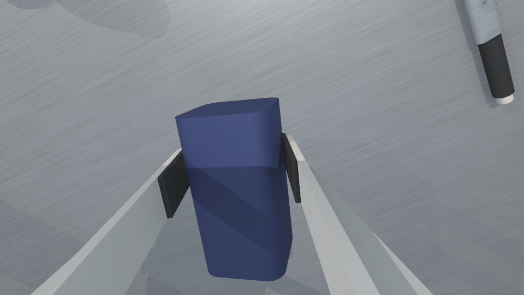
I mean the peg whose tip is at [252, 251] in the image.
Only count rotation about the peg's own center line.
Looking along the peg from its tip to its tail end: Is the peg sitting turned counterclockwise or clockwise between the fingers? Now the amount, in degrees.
counterclockwise, 15 degrees
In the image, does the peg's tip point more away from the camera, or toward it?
away
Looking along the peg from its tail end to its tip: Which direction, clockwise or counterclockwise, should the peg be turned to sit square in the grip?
counterclockwise
